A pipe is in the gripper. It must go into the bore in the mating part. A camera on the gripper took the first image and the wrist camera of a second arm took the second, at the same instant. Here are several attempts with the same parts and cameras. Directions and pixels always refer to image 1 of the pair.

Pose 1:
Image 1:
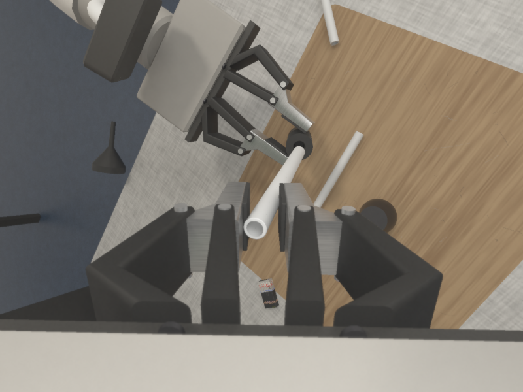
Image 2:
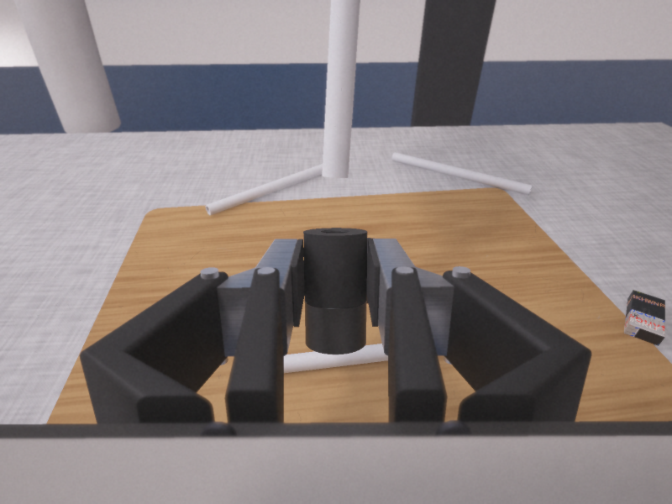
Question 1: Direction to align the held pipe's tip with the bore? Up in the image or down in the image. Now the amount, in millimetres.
0.0 mm

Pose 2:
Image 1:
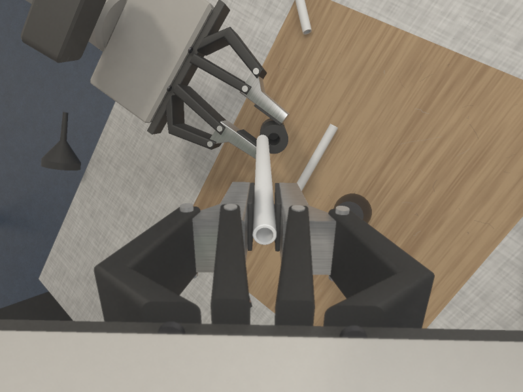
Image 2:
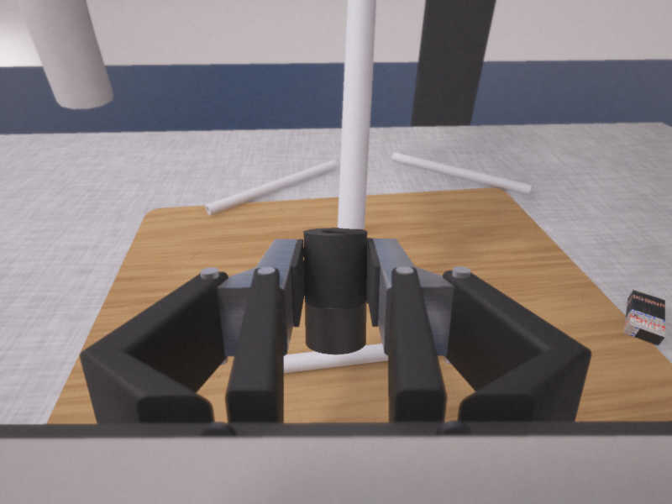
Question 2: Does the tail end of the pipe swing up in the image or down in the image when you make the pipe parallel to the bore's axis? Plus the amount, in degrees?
4° up
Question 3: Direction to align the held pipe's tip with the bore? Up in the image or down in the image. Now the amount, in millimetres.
0.4 mm up

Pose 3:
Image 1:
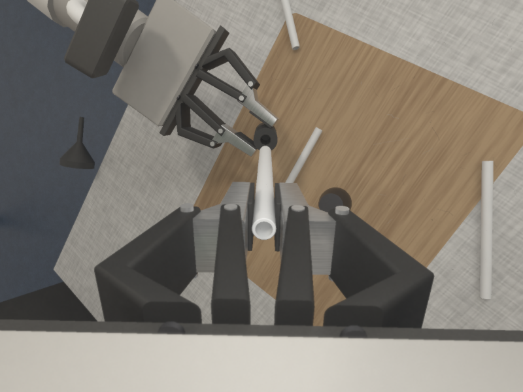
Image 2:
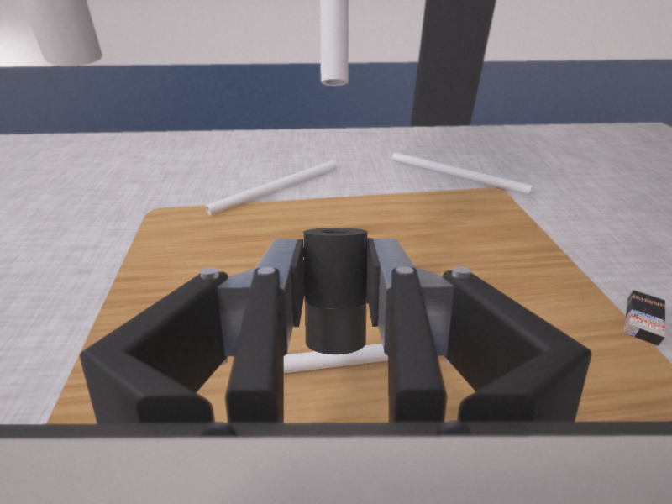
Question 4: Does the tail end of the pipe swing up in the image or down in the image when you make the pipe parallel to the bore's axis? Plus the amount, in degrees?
0°
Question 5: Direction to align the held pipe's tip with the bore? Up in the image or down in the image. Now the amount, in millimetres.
0.0 mm
